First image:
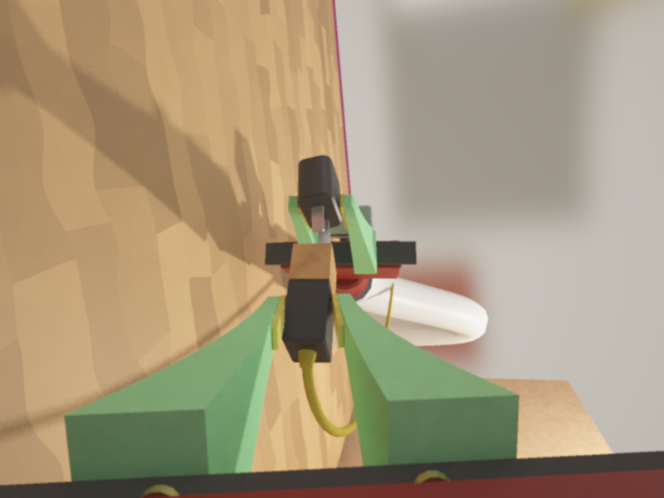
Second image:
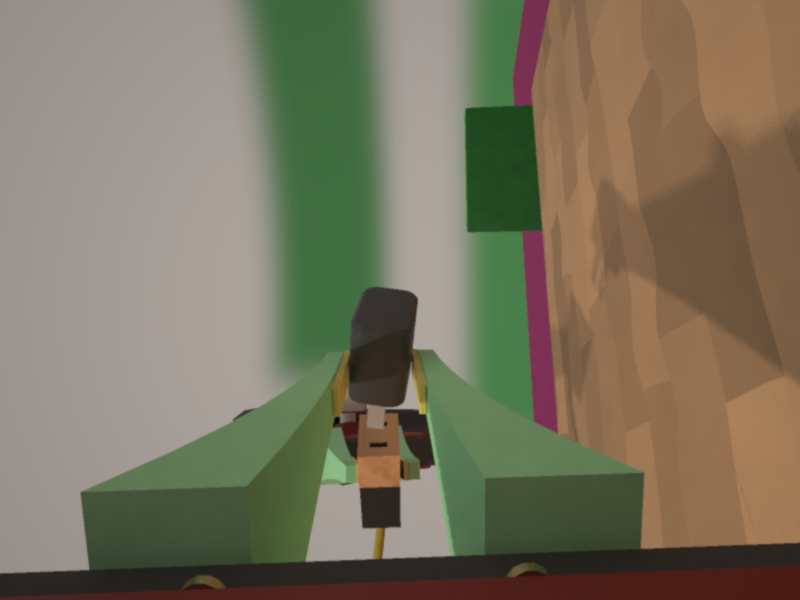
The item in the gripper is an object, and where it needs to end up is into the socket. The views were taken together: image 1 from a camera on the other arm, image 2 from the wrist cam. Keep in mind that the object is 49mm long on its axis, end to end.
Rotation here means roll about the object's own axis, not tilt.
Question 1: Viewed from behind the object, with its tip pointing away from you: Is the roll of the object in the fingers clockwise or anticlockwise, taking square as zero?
Clockwise
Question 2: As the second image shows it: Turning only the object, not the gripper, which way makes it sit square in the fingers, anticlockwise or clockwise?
Anticlockwise
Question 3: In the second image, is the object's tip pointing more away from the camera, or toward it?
Away
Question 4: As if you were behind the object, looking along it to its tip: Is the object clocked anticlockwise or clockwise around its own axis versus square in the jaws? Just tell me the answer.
Clockwise
